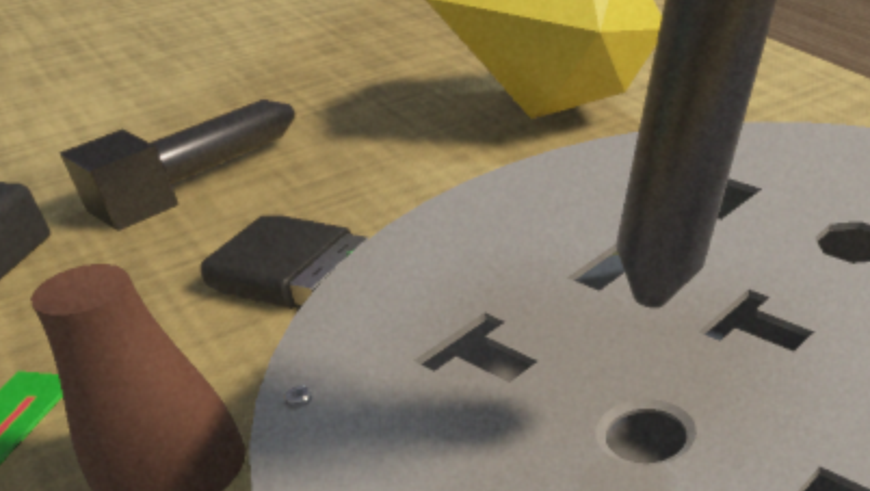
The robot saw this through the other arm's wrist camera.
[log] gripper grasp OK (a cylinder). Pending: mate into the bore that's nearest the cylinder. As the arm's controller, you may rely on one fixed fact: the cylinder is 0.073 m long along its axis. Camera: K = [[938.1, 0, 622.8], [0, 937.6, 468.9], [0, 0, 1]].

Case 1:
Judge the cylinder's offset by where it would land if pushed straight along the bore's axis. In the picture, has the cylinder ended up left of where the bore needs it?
No
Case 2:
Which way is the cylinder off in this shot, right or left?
It's off to the right.
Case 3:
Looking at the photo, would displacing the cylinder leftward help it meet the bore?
Yes
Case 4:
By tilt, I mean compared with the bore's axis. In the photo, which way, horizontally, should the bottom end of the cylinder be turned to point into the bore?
Right
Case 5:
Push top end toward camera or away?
toward
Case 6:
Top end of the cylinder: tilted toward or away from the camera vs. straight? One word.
away
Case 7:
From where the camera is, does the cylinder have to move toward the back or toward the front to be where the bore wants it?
front
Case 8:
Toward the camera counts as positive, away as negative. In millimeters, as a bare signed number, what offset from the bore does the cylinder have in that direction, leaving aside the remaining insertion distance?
-3
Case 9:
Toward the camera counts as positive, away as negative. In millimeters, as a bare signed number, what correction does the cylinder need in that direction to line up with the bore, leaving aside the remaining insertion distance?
3
